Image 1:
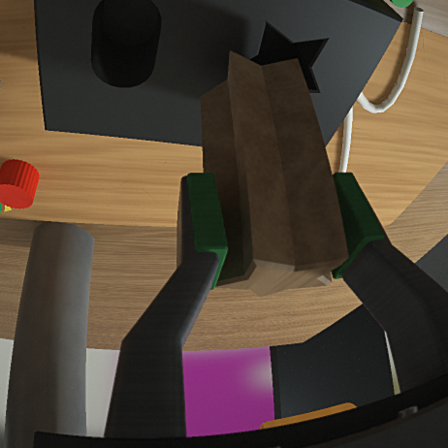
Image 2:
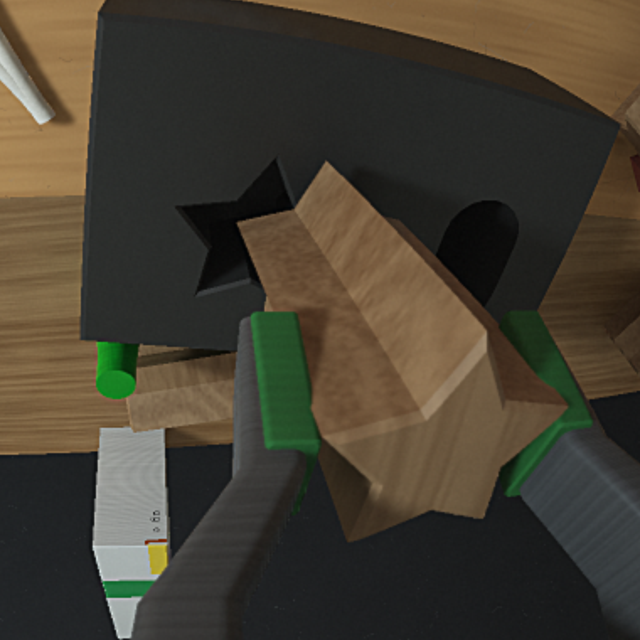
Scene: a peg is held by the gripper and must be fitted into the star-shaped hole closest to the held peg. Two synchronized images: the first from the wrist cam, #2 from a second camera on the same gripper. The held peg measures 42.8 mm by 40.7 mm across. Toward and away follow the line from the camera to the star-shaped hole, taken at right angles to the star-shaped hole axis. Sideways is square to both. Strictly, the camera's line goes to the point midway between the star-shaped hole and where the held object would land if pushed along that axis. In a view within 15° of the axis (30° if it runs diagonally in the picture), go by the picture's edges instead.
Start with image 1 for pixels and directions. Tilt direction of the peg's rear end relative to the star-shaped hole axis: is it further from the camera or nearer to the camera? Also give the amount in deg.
further, 5°
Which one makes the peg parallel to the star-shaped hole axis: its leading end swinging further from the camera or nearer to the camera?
further
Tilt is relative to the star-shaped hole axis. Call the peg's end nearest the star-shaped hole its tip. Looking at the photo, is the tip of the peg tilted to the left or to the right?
To the right.
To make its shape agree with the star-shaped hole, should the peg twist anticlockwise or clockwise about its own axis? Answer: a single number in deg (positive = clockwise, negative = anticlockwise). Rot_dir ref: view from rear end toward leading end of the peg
7
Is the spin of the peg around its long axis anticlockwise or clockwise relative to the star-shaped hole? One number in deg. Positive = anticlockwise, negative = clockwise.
7
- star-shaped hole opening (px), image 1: (281, 69)
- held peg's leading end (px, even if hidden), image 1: (253, 86)
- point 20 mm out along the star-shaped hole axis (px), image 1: (294, 98)
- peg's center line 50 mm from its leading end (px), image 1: (271, 195)
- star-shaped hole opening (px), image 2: (259, 240)
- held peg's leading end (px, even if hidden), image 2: (317, 244)
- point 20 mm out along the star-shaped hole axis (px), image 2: (271, 283)
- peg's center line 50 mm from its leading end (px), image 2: (387, 354)
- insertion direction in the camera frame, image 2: [-0.05, -0.61, 0.79]
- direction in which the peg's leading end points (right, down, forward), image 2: [-0.08, -0.51, 0.85]
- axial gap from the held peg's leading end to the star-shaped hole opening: 9 mm
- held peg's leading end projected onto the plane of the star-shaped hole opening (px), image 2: (310, 227)
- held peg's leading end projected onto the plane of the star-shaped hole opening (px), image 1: (249, 74)
